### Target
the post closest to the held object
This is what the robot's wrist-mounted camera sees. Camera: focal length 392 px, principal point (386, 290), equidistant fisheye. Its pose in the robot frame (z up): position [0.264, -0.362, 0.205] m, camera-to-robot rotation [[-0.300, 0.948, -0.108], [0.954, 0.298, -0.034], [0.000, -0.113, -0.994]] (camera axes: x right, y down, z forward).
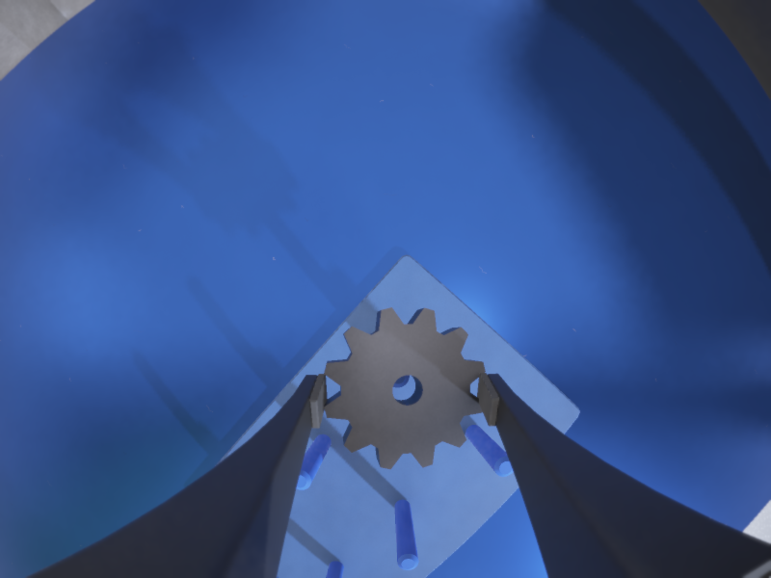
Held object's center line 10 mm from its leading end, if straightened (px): (402, 390)
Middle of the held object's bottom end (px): (401, 386)
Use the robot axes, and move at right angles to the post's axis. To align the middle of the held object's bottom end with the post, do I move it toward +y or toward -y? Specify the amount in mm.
-y, 1.8 mm
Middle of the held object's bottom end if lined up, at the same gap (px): (398, 379)
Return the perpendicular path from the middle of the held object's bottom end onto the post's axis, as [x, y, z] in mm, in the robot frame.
[-2.0, -1.8, 0.0]
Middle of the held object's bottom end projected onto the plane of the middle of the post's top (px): (400, 383)
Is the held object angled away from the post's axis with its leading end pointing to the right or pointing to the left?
Left
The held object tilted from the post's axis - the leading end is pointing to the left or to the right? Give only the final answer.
Left
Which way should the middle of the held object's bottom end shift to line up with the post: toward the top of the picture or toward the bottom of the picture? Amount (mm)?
Up, 2.4 mm
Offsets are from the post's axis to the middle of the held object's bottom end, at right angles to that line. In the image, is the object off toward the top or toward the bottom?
Bottom
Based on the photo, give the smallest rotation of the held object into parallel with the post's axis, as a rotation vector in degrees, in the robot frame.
[8, 3, 0]
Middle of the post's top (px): (397, 376)
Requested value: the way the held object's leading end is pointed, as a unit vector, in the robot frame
[0.05, -0.13, -0.99]
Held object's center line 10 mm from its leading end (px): (407, 390)
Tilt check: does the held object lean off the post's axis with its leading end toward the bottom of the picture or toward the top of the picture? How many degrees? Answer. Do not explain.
0°
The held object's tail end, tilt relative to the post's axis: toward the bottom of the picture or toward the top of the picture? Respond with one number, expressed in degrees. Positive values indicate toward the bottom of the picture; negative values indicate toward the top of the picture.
0
